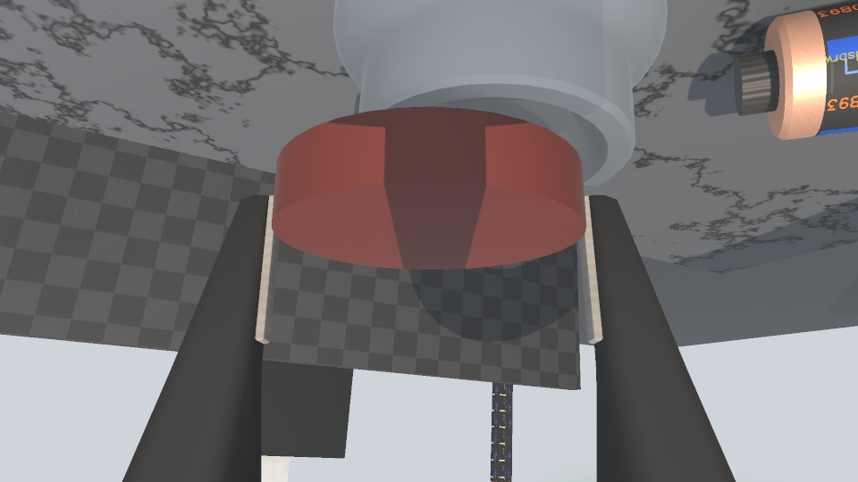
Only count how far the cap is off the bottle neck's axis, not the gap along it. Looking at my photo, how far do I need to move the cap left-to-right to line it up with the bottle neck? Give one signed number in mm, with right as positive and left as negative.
+11 mm

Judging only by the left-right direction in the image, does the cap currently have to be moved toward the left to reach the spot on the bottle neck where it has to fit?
No

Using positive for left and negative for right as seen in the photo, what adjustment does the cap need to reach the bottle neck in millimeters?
-11 mm

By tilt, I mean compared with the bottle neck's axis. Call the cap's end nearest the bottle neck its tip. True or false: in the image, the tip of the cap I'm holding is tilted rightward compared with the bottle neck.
False

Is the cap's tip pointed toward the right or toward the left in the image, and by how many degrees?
Toward the left, 3°

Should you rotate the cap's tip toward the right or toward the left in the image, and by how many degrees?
Toward the right, 3°

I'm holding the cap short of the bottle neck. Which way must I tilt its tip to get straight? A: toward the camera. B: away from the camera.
B

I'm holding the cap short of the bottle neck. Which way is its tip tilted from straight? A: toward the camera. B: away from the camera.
A

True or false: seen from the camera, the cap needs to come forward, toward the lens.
True

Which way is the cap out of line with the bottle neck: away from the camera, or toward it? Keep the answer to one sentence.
It is out of line away from the camera.

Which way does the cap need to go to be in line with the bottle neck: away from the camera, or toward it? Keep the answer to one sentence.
It needs to go toward the camera.
